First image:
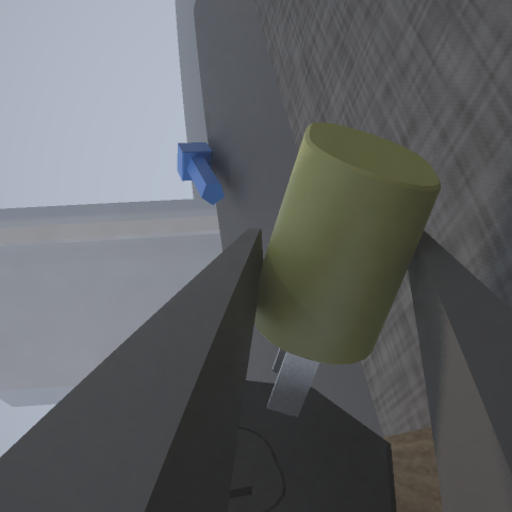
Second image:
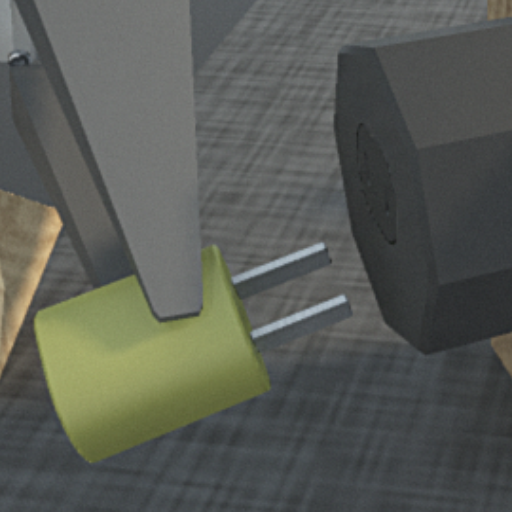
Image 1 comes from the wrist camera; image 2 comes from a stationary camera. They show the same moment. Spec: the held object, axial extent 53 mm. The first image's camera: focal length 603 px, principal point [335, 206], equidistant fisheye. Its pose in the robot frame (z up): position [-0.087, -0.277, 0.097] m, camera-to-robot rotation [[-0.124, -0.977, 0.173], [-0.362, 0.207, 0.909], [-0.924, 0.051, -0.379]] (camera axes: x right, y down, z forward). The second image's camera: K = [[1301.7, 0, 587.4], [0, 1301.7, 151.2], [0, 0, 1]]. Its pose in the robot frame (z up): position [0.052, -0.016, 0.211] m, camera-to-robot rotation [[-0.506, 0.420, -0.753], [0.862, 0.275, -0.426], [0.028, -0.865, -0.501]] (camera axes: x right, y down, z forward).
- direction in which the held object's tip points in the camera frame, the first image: [-0.32, 0.89, 0.32]
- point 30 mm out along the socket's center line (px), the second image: [221, 216]
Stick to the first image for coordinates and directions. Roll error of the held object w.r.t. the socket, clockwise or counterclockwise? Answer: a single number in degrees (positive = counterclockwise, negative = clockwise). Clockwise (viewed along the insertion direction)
-22
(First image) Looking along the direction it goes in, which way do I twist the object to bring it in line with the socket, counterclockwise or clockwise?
Twist it 22° counterclockwise.
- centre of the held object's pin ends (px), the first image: [284, 392]
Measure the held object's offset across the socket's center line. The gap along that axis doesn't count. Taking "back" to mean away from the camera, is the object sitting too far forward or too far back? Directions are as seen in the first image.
too far back
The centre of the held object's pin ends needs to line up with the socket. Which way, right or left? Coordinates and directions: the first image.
left
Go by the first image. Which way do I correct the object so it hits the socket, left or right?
left
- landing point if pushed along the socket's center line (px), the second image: [393, 265]
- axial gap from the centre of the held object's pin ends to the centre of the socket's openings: 11 mm
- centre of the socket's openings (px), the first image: [228, 469]
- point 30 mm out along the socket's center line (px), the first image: [228, 350]
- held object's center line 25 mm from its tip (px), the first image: [321, 291]
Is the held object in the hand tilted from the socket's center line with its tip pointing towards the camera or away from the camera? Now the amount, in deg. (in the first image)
1° towards
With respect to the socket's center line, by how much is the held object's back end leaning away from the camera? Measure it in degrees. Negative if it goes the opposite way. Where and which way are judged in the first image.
1
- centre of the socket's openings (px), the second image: [376, 183]
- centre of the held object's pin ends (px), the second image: [339, 278]
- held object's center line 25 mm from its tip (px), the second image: [212, 328]
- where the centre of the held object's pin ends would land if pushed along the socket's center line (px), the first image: [281, 430]
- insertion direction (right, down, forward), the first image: [-0.10, 0.92, 0.37]
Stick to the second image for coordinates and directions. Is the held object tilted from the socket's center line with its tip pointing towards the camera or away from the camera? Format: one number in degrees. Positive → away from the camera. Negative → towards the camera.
-9
